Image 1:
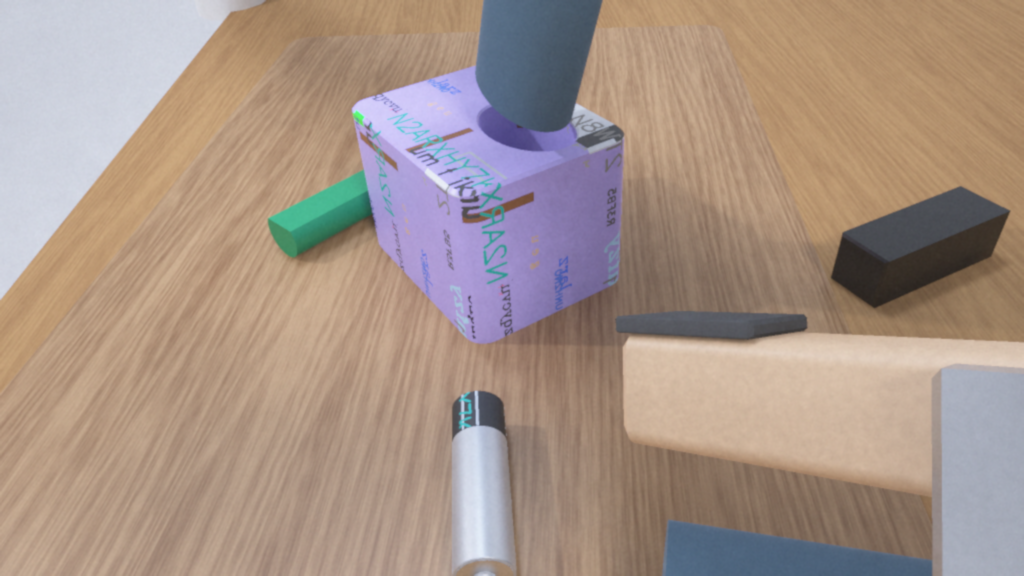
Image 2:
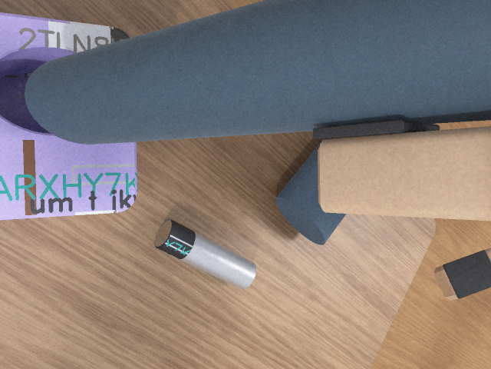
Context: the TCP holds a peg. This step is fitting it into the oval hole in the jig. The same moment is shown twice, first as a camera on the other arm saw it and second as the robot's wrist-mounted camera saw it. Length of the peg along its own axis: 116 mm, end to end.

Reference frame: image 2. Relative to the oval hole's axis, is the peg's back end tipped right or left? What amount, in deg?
right, 19°
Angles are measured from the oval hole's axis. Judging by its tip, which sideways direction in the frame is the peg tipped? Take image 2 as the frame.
Left
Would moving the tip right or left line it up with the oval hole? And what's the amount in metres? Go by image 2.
left, 0.006 m
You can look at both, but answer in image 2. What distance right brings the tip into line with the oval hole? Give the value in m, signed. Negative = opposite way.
-0.006
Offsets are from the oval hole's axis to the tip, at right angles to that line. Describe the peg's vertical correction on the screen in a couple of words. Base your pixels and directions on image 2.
Move it up
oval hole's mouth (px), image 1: (526, 124)
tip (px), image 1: (523, 89)
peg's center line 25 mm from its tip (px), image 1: (537, 14)
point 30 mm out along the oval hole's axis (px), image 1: (522, 27)
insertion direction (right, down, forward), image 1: [0.06, 0.78, 0.62]
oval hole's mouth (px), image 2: (55, 90)
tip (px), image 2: (87, 101)
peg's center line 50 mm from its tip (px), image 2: (214, 80)
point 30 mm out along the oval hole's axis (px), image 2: (77, 75)
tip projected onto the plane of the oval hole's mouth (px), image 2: (76, 106)
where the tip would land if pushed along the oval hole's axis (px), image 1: (525, 135)
